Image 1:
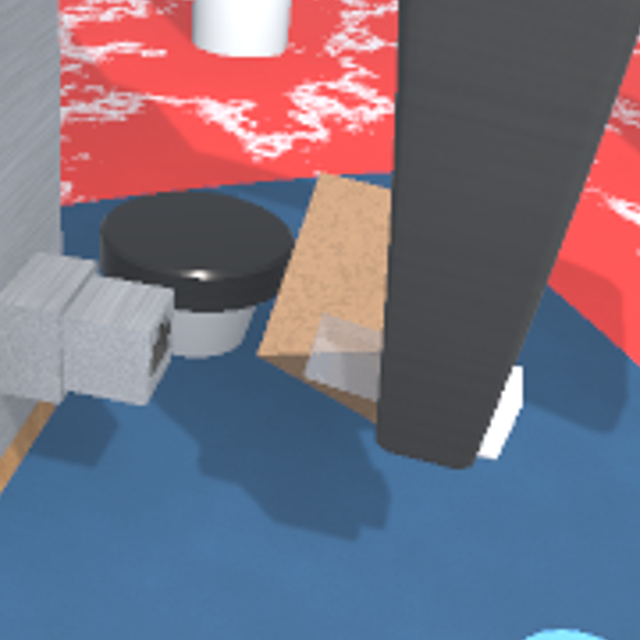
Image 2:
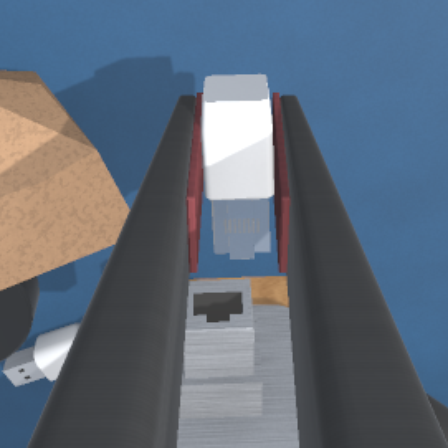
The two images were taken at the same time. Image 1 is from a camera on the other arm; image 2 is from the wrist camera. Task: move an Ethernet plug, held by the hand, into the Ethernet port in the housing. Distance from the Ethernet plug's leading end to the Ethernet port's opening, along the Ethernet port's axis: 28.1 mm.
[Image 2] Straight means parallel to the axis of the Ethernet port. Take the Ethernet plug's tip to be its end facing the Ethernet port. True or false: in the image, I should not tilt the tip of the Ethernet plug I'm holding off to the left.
False
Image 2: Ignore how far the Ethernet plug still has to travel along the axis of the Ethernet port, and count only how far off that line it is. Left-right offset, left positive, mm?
-5.6 mm
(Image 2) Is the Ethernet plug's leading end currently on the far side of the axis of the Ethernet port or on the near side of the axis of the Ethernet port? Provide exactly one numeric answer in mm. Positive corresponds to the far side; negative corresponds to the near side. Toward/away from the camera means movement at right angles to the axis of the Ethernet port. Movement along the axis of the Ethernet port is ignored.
-10.2
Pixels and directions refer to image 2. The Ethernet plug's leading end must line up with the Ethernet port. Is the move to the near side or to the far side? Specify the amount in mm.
10.2 mm to the far side
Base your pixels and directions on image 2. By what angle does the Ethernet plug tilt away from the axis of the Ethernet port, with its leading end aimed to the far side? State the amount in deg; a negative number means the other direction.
-7.7
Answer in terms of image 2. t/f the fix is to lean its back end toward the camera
true
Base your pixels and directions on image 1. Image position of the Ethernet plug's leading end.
(312, 345)
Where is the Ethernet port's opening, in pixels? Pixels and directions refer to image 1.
(160, 347)
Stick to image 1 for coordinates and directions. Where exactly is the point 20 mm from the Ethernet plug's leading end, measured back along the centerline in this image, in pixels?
(423, 383)
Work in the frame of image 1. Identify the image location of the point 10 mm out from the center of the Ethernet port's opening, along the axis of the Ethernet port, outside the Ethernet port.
(213, 358)
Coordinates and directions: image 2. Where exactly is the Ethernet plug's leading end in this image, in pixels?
(242, 244)
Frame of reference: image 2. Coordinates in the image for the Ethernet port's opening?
(217, 303)
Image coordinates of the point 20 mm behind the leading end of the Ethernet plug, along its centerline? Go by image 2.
(238, 159)
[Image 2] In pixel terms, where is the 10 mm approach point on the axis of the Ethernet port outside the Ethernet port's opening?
(217, 272)
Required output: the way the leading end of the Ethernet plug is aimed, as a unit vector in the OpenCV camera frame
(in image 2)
[0.04, 0.94, 0.34]
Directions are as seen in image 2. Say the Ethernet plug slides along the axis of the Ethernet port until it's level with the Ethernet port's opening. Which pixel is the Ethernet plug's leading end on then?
(241, 337)
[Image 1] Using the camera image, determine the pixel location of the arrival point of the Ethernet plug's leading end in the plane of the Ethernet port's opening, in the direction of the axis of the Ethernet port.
(154, 313)
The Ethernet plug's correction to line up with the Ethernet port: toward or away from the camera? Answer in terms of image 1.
Away
